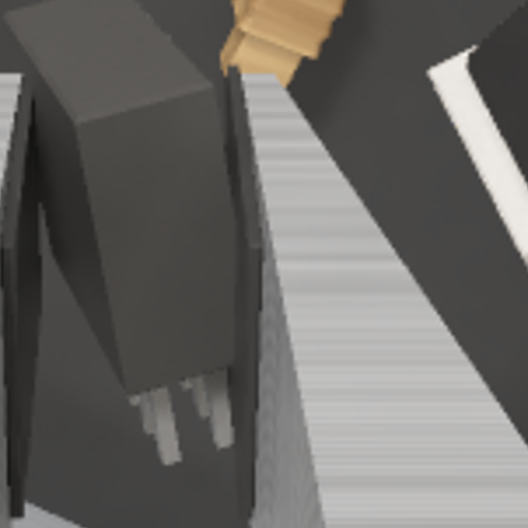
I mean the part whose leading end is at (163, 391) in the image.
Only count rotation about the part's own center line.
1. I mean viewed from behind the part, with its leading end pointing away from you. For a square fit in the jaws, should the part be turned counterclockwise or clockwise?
clockwise
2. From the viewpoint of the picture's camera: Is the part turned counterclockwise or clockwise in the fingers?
counterclockwise
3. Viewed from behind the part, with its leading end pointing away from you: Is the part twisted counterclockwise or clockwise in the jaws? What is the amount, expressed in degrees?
counterclockwise, 16°
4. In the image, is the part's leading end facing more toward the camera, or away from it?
away
